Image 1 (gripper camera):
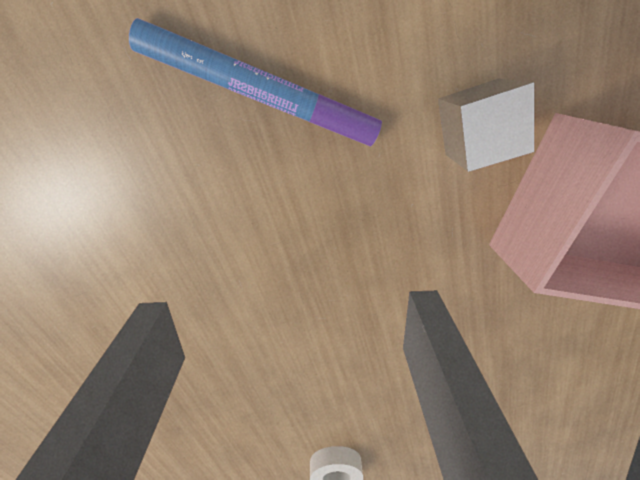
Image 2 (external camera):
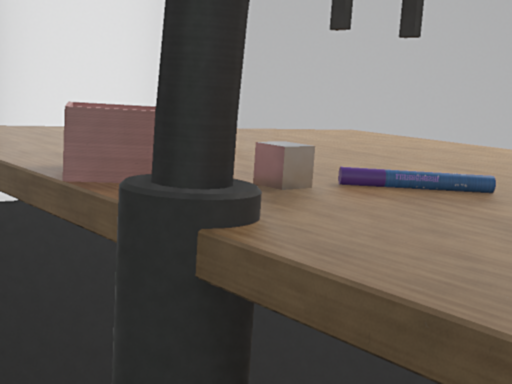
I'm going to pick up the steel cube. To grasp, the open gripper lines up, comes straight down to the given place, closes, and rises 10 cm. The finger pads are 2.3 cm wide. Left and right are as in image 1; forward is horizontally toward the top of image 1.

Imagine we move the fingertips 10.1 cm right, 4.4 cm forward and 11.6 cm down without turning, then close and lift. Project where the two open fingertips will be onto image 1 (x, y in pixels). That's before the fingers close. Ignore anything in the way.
(417, 119) and (544, 114)

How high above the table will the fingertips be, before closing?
2.2 cm

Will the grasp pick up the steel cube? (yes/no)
yes

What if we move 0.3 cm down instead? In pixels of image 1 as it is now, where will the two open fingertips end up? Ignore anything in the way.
(180, 322) and (402, 313)

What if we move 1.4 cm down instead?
(191, 301) and (395, 292)
